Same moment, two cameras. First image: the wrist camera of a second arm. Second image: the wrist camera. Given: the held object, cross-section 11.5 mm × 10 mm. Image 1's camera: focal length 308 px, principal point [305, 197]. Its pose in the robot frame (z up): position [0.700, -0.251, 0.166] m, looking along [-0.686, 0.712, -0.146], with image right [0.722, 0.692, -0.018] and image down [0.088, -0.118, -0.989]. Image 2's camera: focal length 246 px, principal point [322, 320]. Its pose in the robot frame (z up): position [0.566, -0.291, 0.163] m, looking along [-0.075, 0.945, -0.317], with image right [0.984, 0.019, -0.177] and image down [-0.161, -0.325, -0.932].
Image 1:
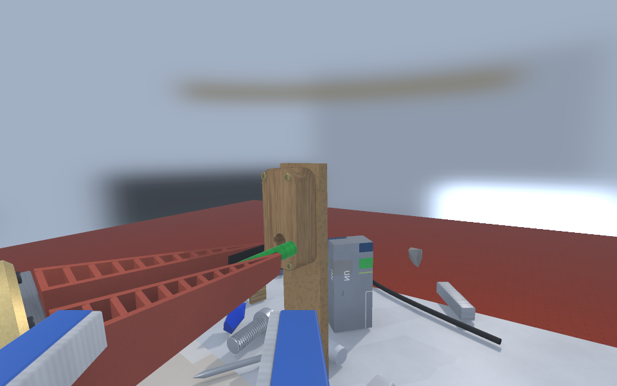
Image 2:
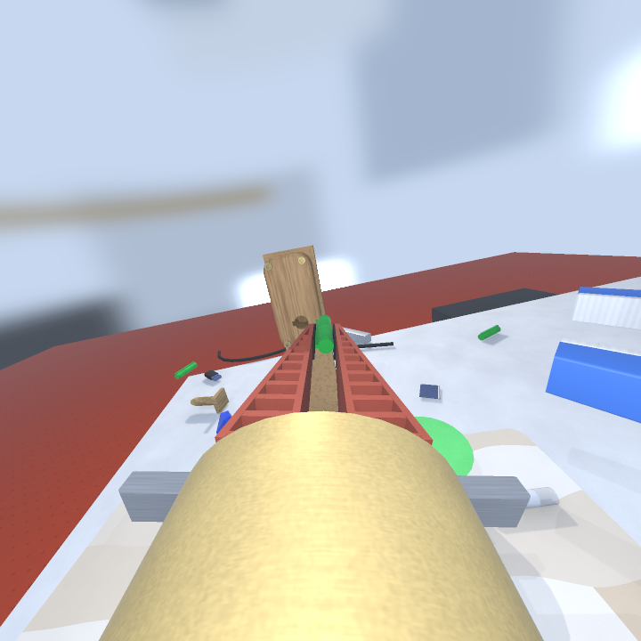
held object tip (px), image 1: [291, 248]
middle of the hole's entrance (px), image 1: [280, 241]
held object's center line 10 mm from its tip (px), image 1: [280, 252]
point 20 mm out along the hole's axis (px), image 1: [258, 247]
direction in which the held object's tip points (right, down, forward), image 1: [0.67, -0.19, 0.71]
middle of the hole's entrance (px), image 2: [301, 322]
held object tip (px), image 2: [324, 321]
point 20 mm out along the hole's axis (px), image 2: [298, 331]
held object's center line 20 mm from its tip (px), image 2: [325, 332]
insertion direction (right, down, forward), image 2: [0.02, -0.33, 0.95]
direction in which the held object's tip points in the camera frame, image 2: [-0.01, -0.39, 0.92]
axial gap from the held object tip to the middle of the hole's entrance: 6.4 mm
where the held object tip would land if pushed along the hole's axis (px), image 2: [324, 318]
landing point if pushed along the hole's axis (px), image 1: [298, 245]

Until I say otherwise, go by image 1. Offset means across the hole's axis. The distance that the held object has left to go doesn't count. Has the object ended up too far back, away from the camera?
No

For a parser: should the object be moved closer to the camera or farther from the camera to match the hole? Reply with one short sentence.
It should be moved farther from the camera.

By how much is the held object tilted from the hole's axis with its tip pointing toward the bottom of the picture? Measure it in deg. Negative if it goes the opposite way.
-4

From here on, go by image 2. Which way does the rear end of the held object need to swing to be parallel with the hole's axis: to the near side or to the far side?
near side

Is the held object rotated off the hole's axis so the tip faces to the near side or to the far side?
near side
